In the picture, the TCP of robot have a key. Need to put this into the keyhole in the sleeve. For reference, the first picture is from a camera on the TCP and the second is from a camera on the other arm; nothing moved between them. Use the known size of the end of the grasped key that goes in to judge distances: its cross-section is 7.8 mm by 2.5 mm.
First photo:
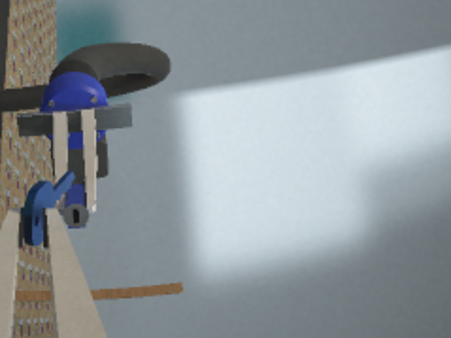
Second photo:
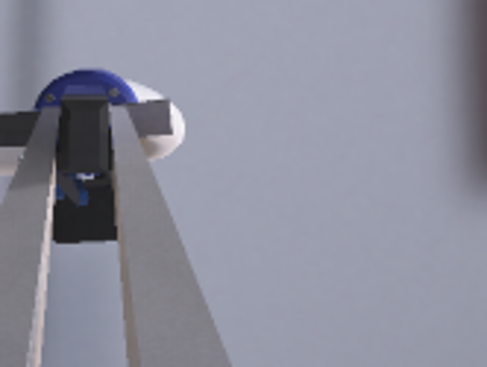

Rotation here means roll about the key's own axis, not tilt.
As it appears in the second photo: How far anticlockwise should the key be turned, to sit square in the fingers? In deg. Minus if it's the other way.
1.0
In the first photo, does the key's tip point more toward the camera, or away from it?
away
